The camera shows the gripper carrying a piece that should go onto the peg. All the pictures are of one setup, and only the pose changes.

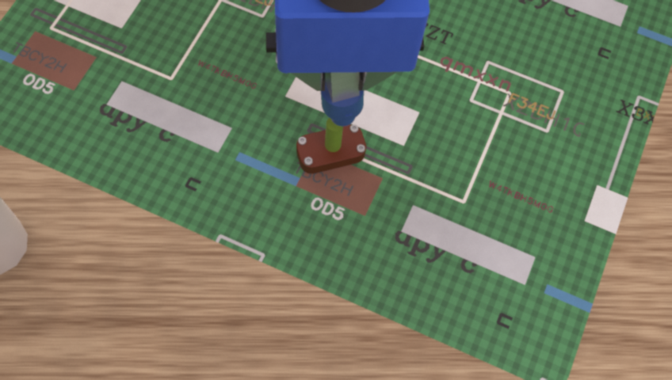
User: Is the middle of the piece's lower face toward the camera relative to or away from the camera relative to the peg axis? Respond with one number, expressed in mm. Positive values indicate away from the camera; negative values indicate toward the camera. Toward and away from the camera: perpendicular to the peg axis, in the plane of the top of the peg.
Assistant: 1
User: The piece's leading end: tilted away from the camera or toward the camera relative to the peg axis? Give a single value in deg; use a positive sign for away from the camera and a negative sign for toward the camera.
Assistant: -1
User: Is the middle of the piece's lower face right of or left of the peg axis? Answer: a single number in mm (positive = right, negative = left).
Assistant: 6
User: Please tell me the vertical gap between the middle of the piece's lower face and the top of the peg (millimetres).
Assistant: 12 mm

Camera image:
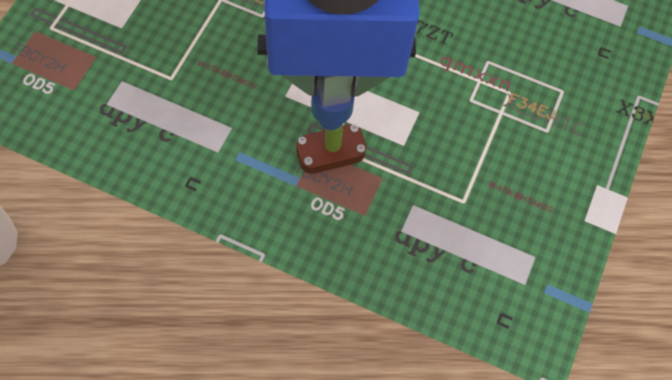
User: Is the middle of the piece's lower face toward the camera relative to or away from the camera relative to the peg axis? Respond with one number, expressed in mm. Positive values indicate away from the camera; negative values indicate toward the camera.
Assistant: -3
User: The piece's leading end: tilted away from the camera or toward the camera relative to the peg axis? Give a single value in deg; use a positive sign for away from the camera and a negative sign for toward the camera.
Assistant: 0
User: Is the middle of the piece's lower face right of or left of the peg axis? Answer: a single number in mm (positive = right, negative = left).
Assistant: -3
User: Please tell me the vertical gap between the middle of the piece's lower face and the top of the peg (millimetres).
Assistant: 11 mm

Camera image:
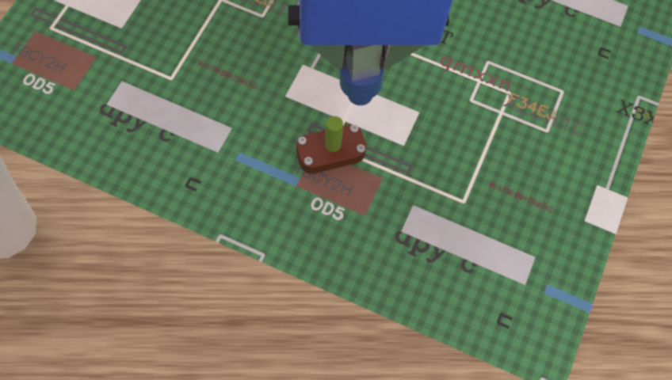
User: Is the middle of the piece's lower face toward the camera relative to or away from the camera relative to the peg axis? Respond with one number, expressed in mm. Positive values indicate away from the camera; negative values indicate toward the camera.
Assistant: 11
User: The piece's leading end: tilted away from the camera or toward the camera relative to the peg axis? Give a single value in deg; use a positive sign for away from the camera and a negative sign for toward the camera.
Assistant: 0
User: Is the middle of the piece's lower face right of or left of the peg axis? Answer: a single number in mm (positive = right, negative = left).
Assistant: 16
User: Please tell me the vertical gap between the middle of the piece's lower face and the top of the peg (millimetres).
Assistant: 28 mm

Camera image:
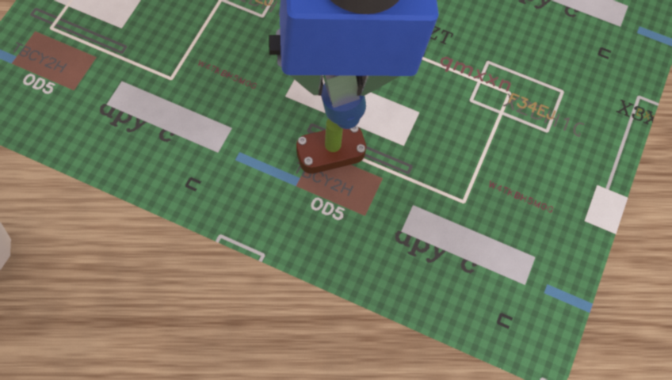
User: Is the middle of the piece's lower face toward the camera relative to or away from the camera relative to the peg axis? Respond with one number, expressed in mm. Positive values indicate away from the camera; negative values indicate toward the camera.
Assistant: 1
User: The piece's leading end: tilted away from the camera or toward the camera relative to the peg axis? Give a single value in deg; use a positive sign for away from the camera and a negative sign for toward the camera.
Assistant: 1
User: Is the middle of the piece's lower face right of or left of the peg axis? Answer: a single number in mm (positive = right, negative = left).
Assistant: 9
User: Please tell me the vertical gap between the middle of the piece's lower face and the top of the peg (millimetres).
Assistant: 8 mm

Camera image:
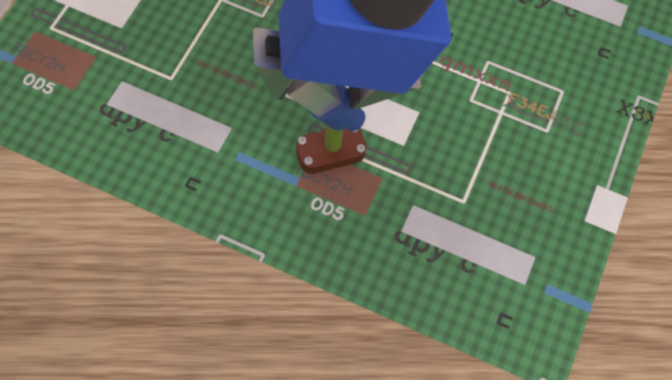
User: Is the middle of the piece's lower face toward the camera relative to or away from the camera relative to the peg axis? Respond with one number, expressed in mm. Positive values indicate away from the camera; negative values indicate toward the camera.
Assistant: -3
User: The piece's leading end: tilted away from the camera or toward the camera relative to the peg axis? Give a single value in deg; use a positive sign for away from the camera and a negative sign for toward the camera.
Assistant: 7
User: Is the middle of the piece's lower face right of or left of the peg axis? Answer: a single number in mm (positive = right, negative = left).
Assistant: 14
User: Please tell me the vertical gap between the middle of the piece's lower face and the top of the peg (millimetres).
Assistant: 14 mm

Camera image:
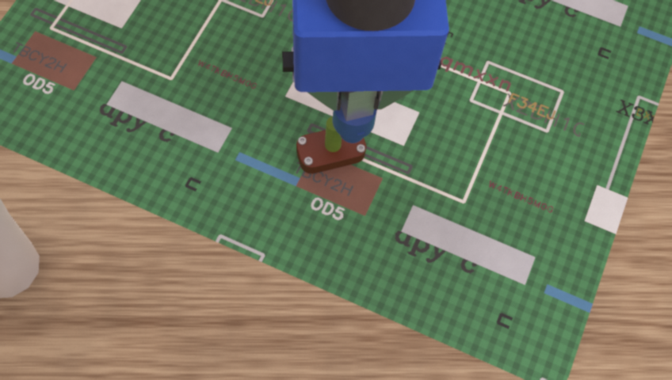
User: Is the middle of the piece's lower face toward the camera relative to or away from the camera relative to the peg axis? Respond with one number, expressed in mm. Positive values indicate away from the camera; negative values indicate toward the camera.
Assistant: -11
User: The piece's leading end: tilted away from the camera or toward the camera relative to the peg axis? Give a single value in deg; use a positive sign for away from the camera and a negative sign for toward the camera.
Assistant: 0
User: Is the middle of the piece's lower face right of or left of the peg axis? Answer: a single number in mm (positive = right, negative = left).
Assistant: 13
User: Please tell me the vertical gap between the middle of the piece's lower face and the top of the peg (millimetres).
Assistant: 10 mm

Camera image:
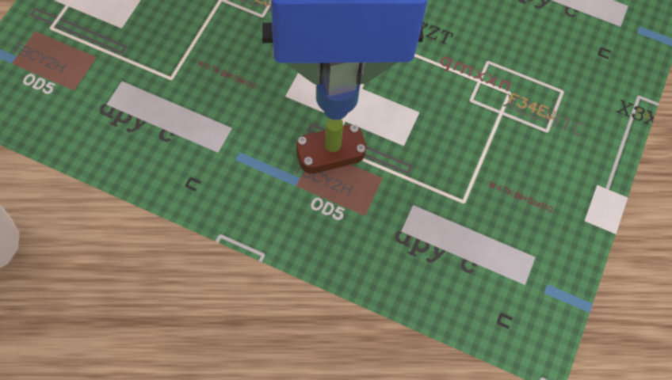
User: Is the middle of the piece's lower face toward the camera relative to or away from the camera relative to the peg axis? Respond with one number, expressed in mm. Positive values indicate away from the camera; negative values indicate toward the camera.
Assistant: 0
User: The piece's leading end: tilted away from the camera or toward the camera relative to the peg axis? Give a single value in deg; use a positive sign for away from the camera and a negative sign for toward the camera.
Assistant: 0
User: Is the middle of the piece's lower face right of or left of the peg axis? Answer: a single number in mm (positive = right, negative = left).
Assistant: 0
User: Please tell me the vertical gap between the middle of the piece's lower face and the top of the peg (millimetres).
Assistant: 22 mm

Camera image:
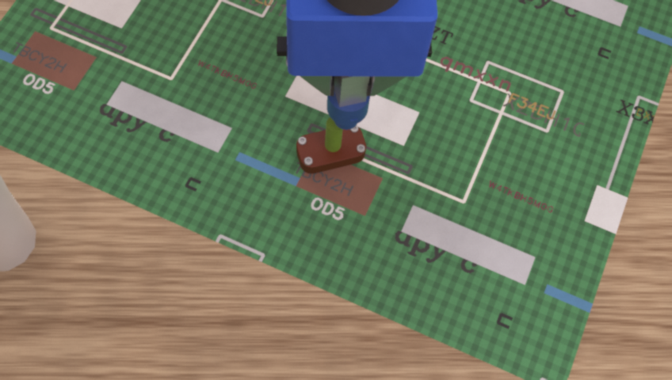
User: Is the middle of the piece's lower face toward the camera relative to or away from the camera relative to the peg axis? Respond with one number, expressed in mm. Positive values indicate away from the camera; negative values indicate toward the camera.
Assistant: 3
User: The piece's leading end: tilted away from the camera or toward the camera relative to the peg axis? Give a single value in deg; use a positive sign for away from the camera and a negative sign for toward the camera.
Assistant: 0
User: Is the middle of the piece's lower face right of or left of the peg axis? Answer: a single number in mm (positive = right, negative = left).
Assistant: 8
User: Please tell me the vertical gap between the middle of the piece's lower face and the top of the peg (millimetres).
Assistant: 3 mm
